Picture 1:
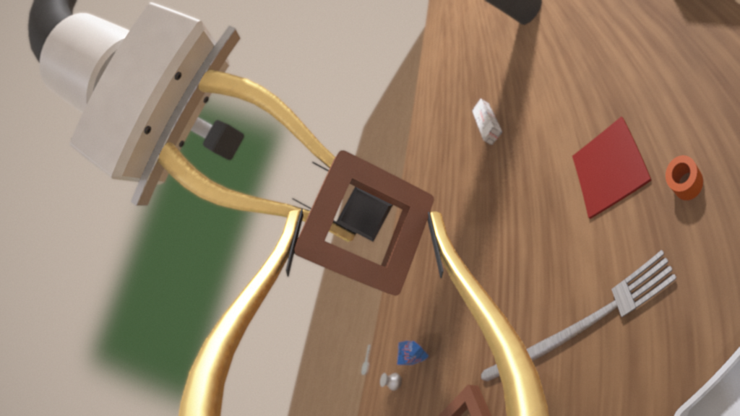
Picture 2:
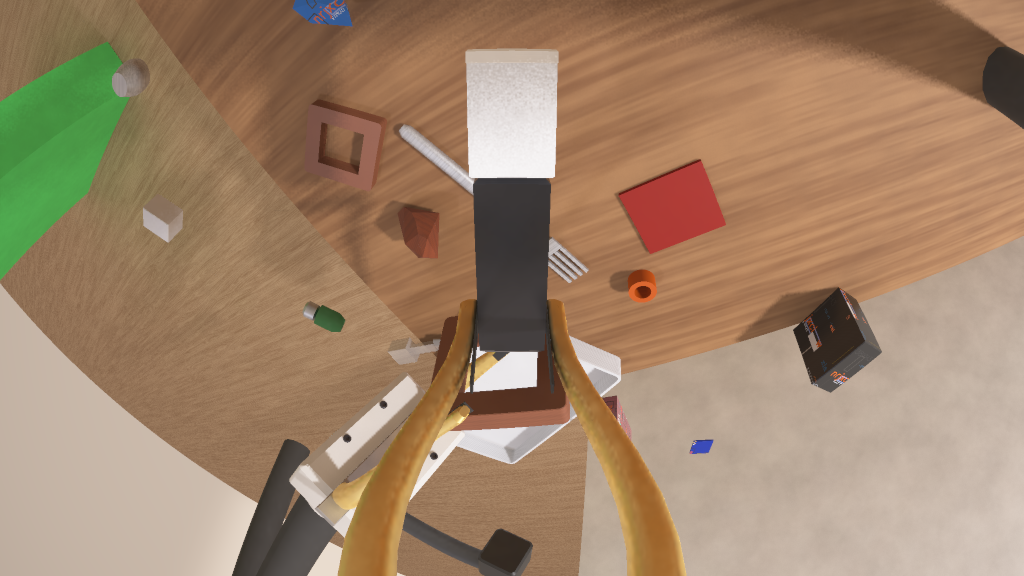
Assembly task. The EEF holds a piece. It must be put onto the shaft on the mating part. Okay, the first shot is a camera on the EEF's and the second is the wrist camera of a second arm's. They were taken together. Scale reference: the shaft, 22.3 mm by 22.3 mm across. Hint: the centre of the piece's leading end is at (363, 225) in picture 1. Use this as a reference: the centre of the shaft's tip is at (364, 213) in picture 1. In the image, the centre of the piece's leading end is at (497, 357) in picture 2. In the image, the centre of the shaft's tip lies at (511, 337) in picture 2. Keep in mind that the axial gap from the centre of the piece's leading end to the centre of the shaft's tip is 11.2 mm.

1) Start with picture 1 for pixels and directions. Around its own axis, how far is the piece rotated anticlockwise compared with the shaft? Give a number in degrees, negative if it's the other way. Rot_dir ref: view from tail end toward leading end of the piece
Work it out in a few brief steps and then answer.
Across its leading end, its midline runs from (342, 275) to (382, 177)
Matched to the shaft, that would run from (338, 273) to (386, 179)
So it's rolled about 5° anticlockwise
Answer: 5
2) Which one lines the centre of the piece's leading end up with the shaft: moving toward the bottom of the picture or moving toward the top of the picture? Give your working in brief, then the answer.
Leading end at (363, 225), shaft at (364, 213)
Gap along the axis ≈ 11.2 mm
Pushed straight on, it lands at (363, 225)
Its miss has a component of 11.8 px toward the bottom of the picture
Scale that way ≈ 1.94 px/mm
Offset = 11.8 / 1.94 = 6.1 mm
Answer: up
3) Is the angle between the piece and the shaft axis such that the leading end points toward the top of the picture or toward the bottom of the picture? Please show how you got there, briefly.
Leading end at (363, 225)
10 mm back along its center line: (369, 223)
If it were straight, that would be at (363, 225)
The difference has a component of 2.1 px toward the top of the picture
At about 2.22 px/mm, that's 2.1 / 2.22 = 0.9 mm
Its tail end leans asin(0.9 / 10) = 5° that way, so its leading end points toward the bottom of the picture
Answer: down
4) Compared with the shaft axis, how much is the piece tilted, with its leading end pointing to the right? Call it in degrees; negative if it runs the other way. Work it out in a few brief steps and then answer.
Leading end at (363, 225)
10 mm back along its center line: (369, 223)
If it were straight, that would be at (363, 225)
The difference has a component of 6.6 px to the right
At about 2.23 px/mm, that's 6.6 / 2.23 = 3.0 mm
Its tail end leans asin(3.0 / 10) = 17° that way, so its leading end points to the left
Answer: -17
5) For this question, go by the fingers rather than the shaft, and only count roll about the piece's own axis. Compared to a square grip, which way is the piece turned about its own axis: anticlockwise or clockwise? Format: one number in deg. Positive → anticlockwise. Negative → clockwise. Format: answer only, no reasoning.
-22
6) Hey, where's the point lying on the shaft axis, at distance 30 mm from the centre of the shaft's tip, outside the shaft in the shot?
(363, 210)
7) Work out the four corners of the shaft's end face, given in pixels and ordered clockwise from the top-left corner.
(357, 189), (388, 205), (371, 237), (340, 220)
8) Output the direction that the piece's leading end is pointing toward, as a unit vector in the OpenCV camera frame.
[-0.30, 0.14, 0.94]
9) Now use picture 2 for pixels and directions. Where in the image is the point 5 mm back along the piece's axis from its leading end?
(500, 365)
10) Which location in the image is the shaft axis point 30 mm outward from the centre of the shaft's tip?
(511, 398)
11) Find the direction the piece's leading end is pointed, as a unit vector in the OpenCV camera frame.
[-0.22, -0.74, -0.64]
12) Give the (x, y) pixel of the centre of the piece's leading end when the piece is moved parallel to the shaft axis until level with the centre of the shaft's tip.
(497, 333)
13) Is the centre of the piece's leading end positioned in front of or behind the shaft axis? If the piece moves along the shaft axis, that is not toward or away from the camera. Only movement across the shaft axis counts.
behind
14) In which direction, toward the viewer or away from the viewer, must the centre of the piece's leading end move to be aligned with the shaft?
toward
